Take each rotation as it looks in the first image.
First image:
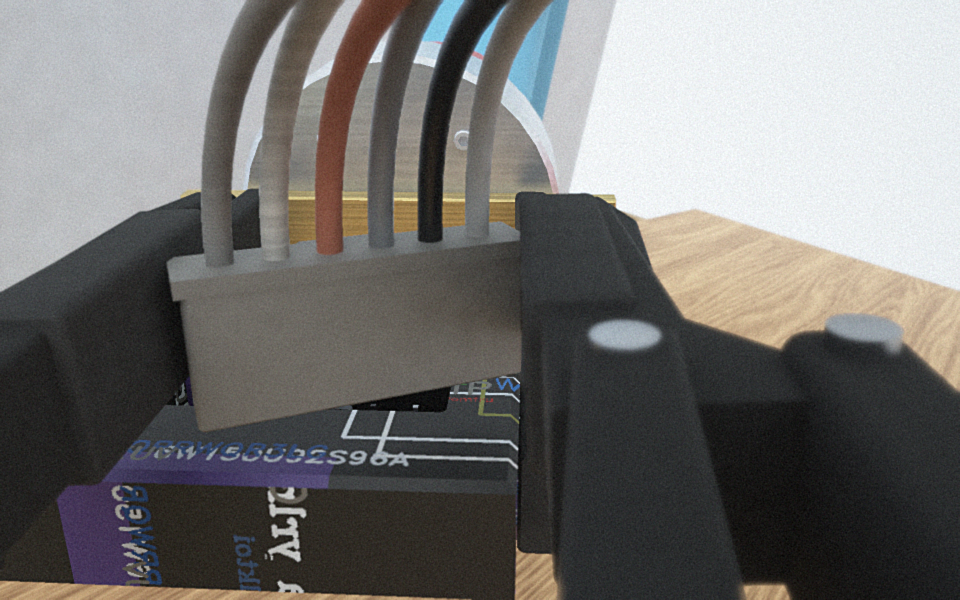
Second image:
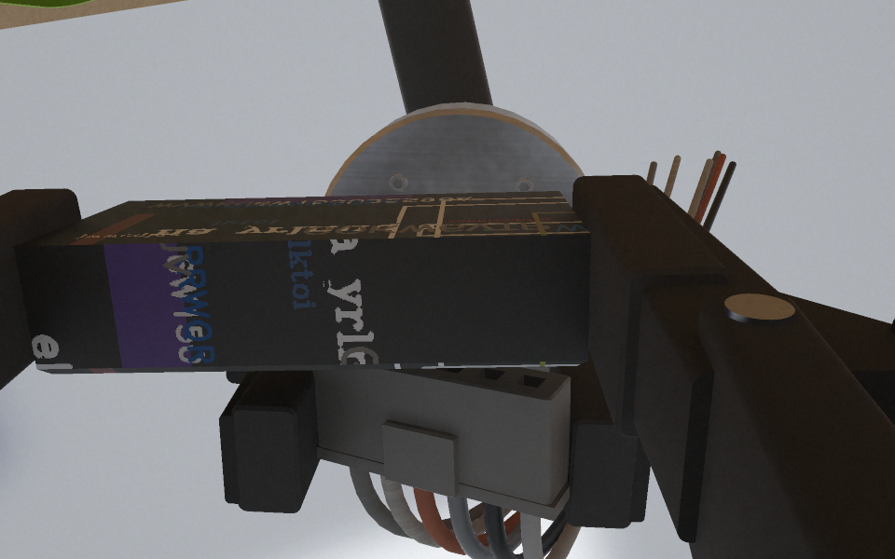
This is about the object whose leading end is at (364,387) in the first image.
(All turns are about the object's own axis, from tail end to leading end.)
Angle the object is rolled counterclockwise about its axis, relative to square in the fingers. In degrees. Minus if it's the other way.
+25
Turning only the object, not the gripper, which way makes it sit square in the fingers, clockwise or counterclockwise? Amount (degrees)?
25° clockwise
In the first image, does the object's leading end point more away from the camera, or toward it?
away
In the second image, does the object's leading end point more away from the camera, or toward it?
toward
